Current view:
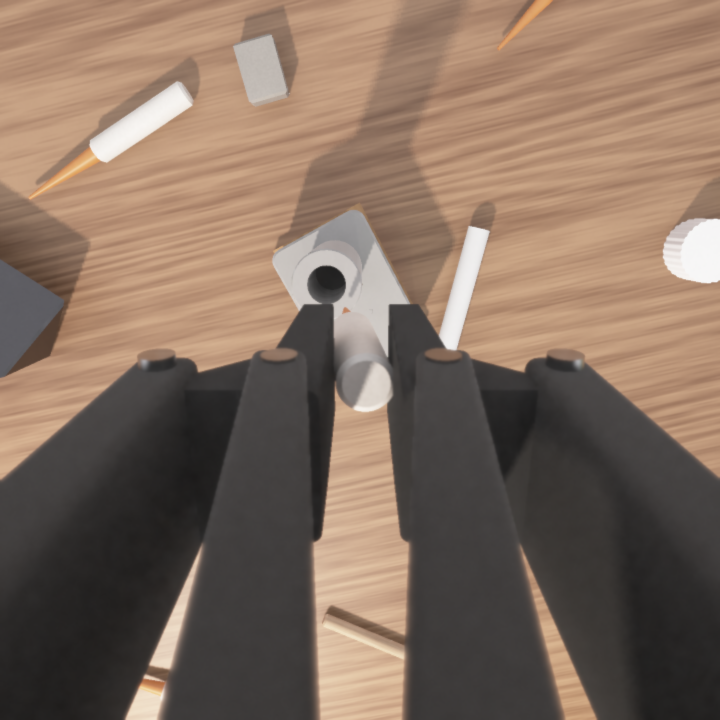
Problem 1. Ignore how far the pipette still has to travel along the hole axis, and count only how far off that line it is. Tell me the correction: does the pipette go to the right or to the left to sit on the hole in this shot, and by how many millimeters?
To the left, 5 millimeters
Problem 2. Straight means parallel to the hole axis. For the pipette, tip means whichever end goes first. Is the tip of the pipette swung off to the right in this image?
No.
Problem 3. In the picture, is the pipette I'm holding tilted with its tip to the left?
Yes
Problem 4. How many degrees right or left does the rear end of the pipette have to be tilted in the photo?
4° left.
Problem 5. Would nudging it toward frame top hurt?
No
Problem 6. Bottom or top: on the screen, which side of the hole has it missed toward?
bottom
